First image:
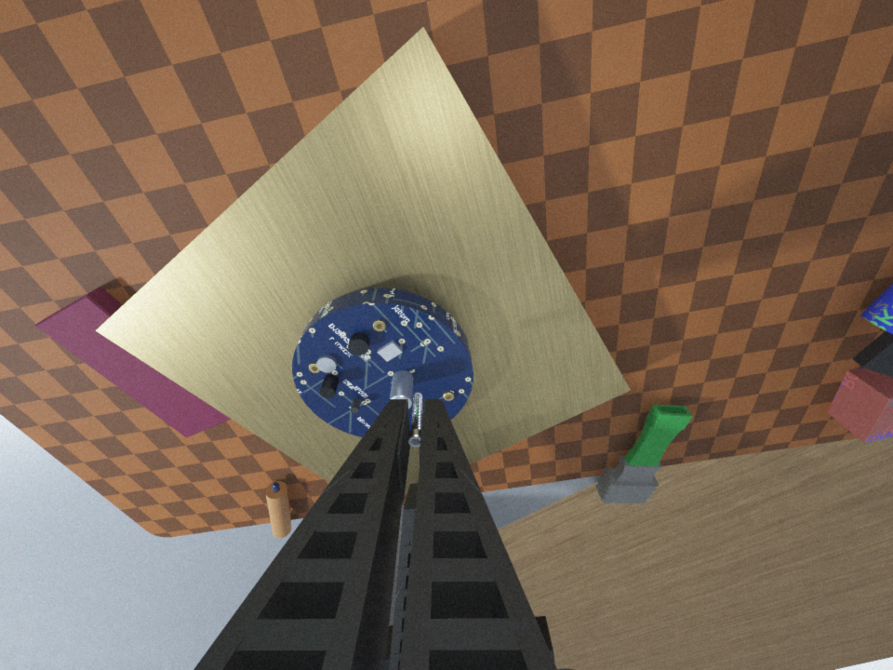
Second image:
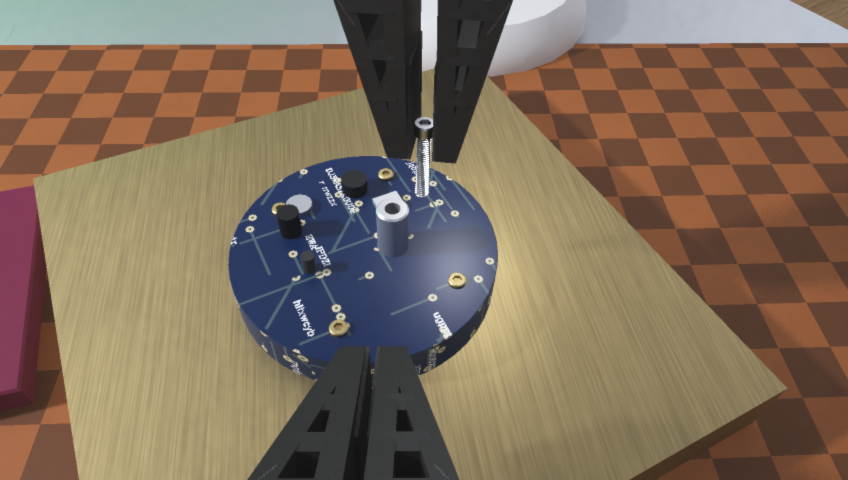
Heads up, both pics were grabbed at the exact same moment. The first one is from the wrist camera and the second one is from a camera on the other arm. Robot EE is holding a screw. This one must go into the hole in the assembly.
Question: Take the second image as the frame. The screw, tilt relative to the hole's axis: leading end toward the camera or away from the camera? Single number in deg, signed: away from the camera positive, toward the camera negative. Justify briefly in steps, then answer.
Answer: If it were straight, the screw would be seen about 45° from end-on
It's seen about 48° from end-on
Its tail end leans 48 - 45 = 3° away from the camera, so its leading end points toward the camera
Answer: -3
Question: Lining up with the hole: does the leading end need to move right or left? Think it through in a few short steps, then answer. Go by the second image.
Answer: Leading end at (421, 193), hole at (392, 208)
Gap along the axis ≈ 1.1 mm
Pushed straight in, it lands at (421, 196)
Its miss has a component of 29.1 px right
Scale that way ≈ 4.46 px/mm
Offset = 29.1 / 4.46 = 6.5 mm
Answer: left
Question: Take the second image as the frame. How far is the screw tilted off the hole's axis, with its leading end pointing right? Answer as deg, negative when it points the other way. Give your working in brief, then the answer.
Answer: Leading end at (421, 193)
10 mm back along its center line: (423, 158)
If it were straight, that would be at (423, 160)
The difference has a component of 0.4 px right
At about 4.7 px/mm, that's 0.4 / 4.7 = 0.1 mm
Its tail end leans asin(0.1 / 10) = 1° that way, so its leading end points left
Answer: -1
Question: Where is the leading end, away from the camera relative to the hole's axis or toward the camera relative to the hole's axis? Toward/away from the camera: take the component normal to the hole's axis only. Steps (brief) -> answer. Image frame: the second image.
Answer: The second image: leading end at (421, 193), hole at (392, 208)
The first image: leading end at (417, 395), hole at (400, 404)
Let g be the gap along the axis, d the offset away from the second image's camera, and s the offset to the right in the second image
s ≈ 6.5 mm
In the second image it looks 3.3 mm out along the axis: 0.69 g + 0.73 d - 0.03 s = 3.3
In the first image it looks -3.0 mm out along the axis: 0.71 g - 0.68 d - 0.2 s = -3.0
Solving: g = 1.1 mm, d = 3.7 mm
Answer: away
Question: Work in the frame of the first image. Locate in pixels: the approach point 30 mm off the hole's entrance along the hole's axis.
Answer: (392, 487)
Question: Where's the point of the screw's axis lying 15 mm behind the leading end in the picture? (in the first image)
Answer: (416, 430)
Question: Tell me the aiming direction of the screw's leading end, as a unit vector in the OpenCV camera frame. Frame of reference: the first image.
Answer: [-0.03, -0.51, 0.86]
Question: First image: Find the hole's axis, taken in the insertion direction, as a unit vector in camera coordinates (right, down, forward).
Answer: [-0.04, -0.57, 0.82]
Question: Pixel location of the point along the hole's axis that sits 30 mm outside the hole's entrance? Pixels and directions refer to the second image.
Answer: (390, 97)
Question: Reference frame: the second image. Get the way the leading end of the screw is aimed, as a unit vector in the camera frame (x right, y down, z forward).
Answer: [-0.04, 0.69, 0.72]
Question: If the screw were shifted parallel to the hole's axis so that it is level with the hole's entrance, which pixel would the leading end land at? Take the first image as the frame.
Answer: (418, 393)
